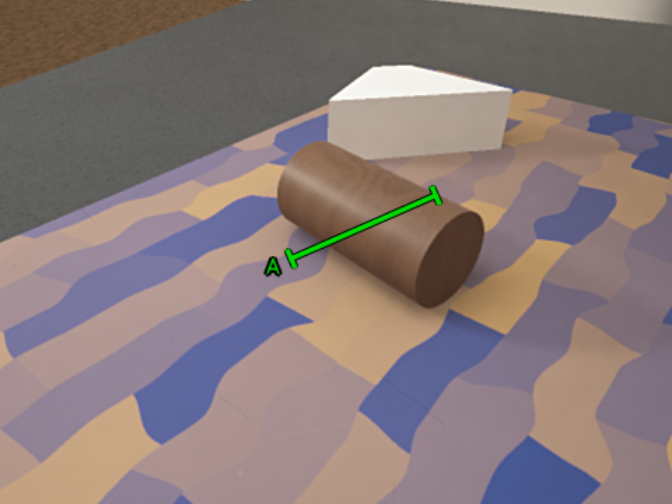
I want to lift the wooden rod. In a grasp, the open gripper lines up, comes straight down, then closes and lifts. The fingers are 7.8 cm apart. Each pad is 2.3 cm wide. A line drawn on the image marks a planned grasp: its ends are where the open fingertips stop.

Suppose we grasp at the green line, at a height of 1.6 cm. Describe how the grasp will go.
It's held firmly, and lifts cleanly.
